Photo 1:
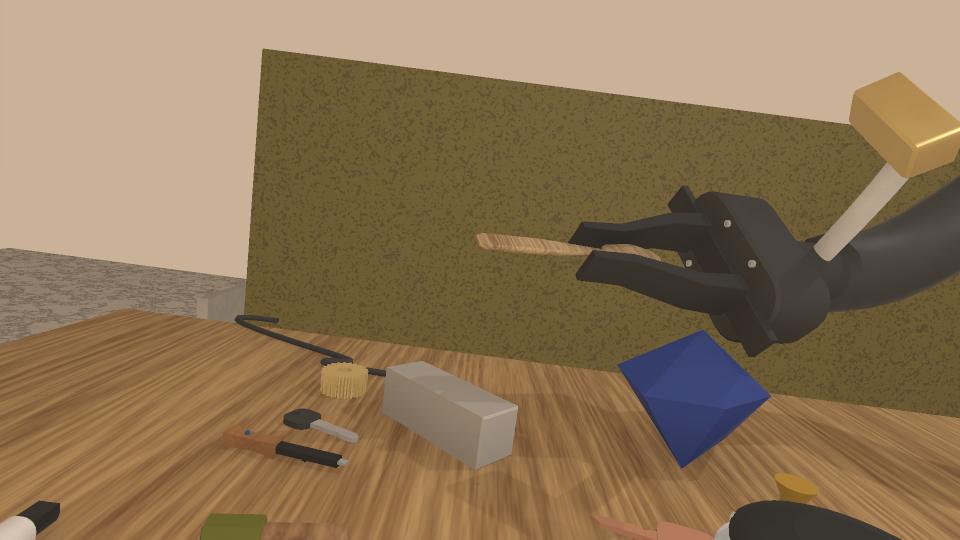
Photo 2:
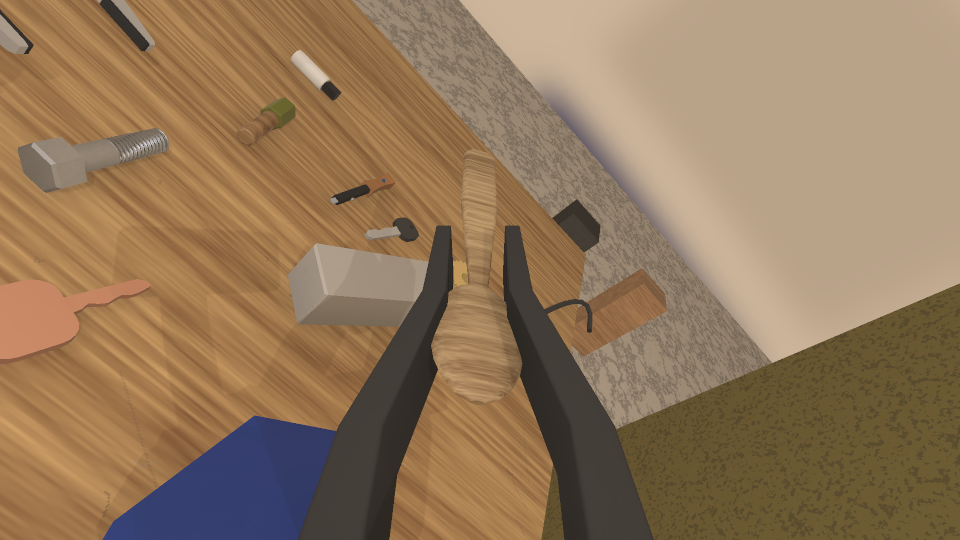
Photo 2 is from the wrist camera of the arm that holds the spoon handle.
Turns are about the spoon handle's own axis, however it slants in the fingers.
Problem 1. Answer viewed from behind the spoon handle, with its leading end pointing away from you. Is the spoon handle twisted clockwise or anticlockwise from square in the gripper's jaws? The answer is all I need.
clockwise

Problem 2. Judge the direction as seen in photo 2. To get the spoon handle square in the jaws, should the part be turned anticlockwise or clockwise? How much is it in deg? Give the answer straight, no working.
anticlockwise, 18 degrees

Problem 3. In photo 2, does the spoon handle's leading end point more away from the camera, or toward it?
away
